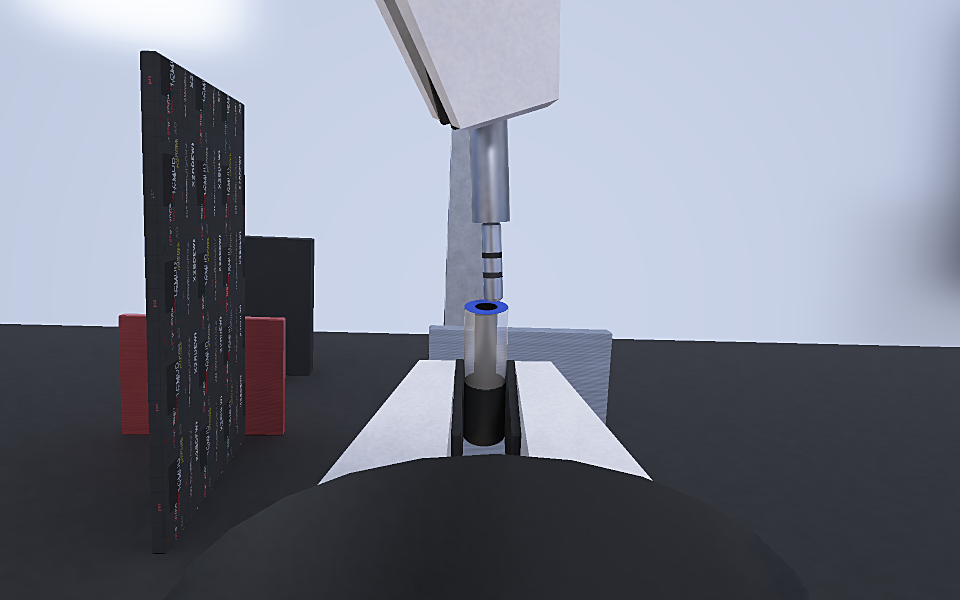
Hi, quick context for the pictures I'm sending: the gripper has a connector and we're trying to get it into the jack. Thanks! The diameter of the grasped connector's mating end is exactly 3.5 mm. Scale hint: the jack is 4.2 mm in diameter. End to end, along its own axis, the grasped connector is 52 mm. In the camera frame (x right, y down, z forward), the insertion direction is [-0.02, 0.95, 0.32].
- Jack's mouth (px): (486, 306)
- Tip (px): (493, 300)
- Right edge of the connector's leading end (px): (500, 300)
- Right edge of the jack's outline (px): (497, 307)
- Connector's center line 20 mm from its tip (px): (490, 187)
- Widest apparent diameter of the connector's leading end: 14 px
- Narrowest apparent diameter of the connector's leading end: 2 px
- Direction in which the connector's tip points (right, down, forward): [0.03, 0.99, 0.16]
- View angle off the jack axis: 71 degrees
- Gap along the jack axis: 2.7 mm
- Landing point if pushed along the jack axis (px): (493, 314)
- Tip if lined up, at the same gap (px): (486, 293)

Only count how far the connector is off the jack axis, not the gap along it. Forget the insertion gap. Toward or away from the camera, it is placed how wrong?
Too much toward the camera

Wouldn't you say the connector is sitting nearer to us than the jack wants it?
Yes

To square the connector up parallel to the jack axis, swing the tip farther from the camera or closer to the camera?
Farther

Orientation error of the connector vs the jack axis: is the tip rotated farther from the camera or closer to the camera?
Closer
